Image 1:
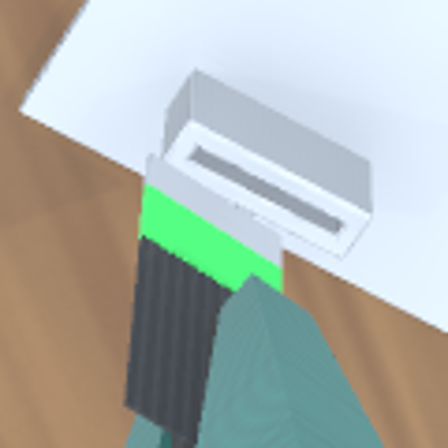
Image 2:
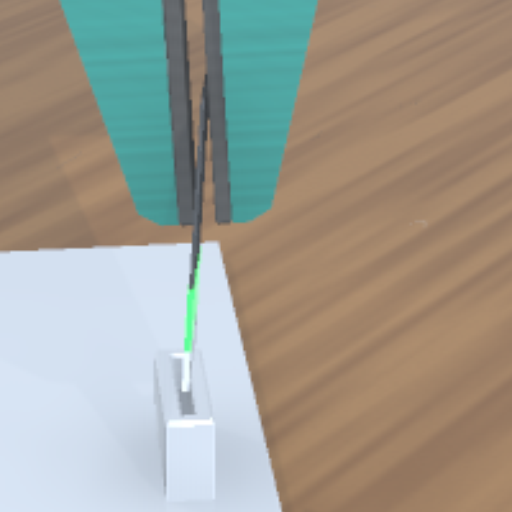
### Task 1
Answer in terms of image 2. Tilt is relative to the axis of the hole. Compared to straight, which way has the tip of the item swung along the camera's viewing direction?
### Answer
Toward the camera
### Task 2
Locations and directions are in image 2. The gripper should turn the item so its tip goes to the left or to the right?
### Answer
So the tip goes to the right.
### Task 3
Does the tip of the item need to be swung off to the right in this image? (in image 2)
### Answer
Yes.
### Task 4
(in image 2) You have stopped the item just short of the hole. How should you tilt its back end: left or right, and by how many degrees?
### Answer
Left, 4°
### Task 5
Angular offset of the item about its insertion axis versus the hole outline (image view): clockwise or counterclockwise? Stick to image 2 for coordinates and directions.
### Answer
clockwise
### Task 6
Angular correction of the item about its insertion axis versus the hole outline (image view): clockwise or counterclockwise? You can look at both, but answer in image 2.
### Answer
counterclockwise
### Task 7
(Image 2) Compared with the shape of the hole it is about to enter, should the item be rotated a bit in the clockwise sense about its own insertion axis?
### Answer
No
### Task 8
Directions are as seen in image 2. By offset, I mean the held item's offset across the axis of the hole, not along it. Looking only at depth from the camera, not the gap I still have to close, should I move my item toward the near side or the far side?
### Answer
Toward the far side.
